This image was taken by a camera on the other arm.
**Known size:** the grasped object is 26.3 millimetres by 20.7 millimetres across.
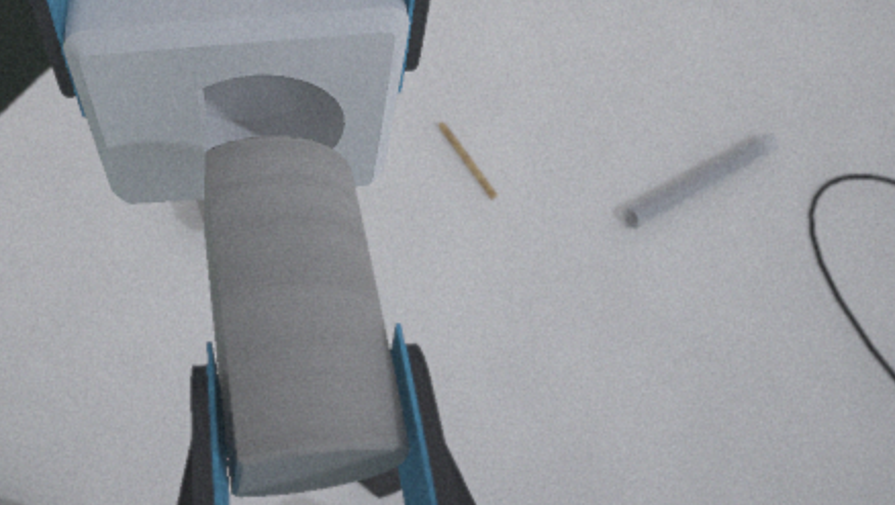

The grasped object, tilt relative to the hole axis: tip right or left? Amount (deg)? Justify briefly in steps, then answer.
Tip at (258, 188)
30 mm back along its center line: (287, 396)
If it were straight, that would be at (276, 398)
The difference has a component of 11.5 px right
At about 8.31 px/mm, that's 11.5 / 8.31 = 1.4 mm
Its rear end leans asin(1.4 / 30) = 3° that way, so its tip points left
So: Left, 3°

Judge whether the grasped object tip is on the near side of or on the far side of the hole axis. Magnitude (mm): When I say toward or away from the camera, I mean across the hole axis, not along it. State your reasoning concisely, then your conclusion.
Tip at (258, 188), hole at (255, 132)
Gap along the axis ≈ 12.1 mm
Pushed straight in, it lands at (252, 118)
Its miss has a component of 13.9 px to the near side
Scale that way ≈ 3.94 px/mm
Offset = 13.9 / 3.94 = 3.5 mm
So: Near side, 3.5 mm

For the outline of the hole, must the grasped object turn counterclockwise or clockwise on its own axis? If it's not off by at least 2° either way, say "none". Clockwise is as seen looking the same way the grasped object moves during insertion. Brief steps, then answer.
Across its tip, its midline runs from (188, 193) to (326, 183)
Matched to the hole, that would run from (188, 196) to (327, 180)
So it's rolled about 5° clockwise
So: Counterclockwise
